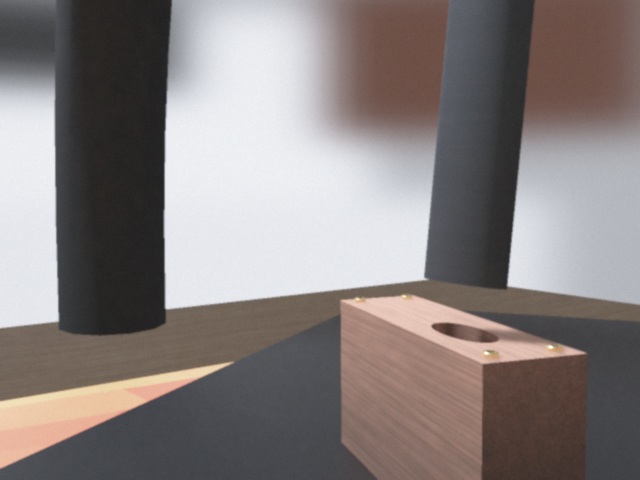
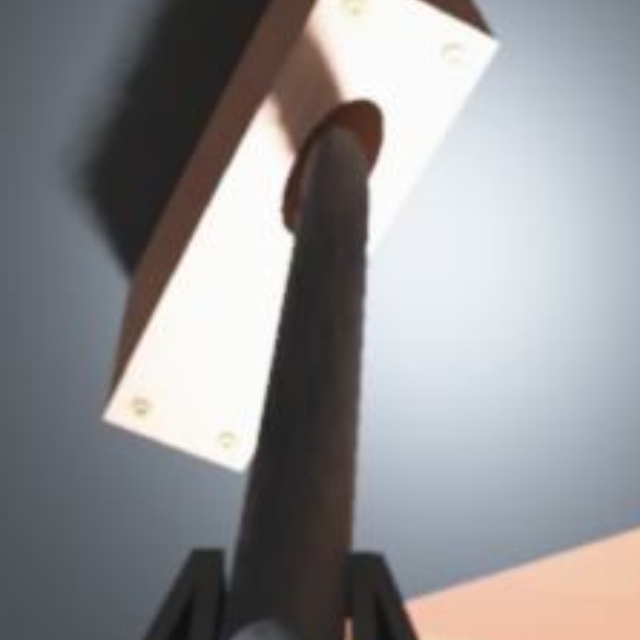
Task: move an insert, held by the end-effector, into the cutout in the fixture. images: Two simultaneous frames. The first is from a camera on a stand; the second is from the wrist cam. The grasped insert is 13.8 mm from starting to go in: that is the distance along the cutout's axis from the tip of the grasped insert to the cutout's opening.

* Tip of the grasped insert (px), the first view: (463, 283)
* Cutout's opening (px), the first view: (463, 332)
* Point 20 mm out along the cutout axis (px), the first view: (464, 261)
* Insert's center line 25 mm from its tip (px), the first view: (472, 194)
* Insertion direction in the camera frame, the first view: [0.01, 1.00, 0.08]
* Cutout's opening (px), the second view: (331, 170)
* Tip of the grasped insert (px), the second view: (336, 204)
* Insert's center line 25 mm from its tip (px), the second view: (328, 273)
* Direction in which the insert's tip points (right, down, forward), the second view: [0.07, -0.58, 0.81]
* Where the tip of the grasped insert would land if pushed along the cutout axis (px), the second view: (332, 170)
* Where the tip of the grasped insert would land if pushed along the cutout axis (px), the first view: (463, 332)
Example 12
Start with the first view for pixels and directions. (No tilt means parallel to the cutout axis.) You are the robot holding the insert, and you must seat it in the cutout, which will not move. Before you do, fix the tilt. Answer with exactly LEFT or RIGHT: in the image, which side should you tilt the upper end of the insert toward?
LEFT
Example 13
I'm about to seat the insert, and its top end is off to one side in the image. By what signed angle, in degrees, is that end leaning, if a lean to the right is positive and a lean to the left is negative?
5°
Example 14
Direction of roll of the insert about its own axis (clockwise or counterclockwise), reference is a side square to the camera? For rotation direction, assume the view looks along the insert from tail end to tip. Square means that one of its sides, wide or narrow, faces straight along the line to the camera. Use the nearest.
Clockwise
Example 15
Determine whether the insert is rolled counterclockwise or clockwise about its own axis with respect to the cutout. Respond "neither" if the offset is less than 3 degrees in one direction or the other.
Counterclockwise
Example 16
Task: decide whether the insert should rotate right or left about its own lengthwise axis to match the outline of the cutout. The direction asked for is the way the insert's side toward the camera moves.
Left
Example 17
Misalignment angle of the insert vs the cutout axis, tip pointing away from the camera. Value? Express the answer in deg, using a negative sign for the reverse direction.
-3
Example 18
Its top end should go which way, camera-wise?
Toward the camera.
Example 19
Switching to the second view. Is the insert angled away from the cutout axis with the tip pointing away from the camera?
Yes
